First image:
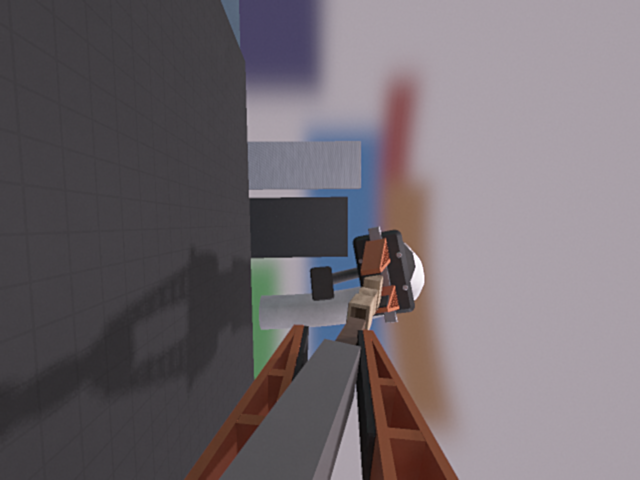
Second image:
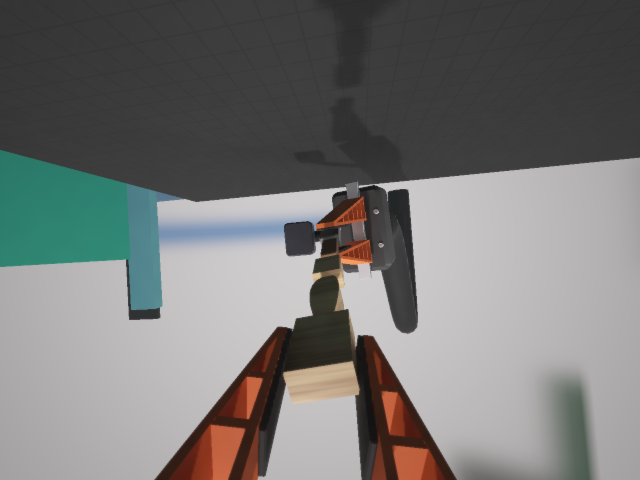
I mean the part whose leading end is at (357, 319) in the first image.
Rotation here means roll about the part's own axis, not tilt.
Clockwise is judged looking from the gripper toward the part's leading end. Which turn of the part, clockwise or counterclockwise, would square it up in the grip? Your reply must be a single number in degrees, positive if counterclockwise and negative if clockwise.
-18

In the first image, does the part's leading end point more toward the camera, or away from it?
toward
